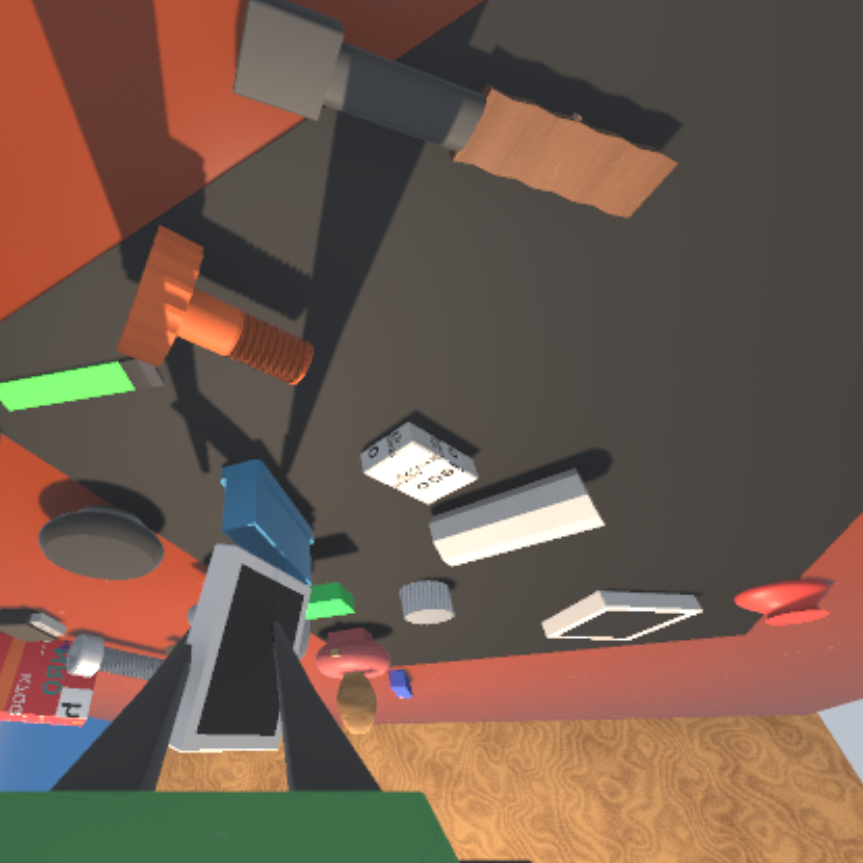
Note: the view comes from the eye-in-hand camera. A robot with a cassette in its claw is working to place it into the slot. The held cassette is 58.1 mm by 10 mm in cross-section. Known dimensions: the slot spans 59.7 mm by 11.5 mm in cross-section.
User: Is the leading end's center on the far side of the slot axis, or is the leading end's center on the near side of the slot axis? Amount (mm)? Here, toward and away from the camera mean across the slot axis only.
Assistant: Near side, 3.3 mm

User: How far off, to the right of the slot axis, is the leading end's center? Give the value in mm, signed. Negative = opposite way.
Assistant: -1.1

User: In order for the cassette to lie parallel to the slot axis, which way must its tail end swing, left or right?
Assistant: Right

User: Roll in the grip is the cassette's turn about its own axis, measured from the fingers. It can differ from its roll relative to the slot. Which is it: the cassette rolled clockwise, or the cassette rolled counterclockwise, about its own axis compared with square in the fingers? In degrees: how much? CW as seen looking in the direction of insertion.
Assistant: Counterclockwise, 34°

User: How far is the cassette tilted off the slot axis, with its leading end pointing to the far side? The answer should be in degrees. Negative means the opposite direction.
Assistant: -14

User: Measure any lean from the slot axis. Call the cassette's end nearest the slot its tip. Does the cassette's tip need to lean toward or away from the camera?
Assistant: It needs to lean away from the camera.

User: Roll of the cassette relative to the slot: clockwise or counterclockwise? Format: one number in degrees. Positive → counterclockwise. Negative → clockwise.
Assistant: 7

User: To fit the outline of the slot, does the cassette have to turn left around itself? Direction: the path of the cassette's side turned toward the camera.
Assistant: No
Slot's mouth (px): (271, 560)
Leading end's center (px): (268, 567)
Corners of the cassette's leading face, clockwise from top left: (218, 543), (237, 545), (309, 586), (293, 583)
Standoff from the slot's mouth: 4.4 mm
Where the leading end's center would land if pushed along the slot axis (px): (268, 557)
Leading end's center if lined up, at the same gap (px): (271, 570)
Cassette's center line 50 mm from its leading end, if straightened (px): (267, 708)
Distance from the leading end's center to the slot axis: 3.4 mm
